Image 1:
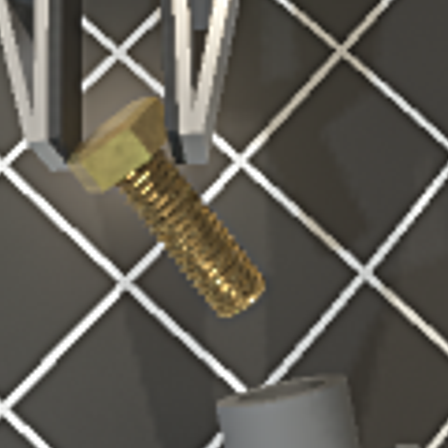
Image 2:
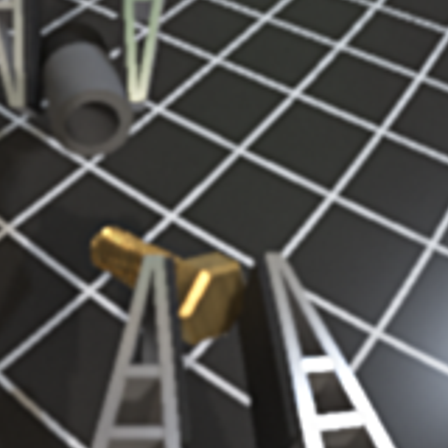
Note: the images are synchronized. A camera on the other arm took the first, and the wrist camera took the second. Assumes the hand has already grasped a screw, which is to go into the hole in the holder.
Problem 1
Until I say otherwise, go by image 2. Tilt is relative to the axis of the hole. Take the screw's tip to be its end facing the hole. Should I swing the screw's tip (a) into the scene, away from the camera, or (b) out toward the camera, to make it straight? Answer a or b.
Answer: b
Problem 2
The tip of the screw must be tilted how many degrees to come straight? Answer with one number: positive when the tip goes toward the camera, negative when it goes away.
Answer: +13°
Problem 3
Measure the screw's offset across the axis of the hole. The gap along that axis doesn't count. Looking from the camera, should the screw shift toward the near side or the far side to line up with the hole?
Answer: Near side
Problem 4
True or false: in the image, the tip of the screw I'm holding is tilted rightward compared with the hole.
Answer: False
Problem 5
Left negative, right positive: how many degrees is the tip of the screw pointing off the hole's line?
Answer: -29°
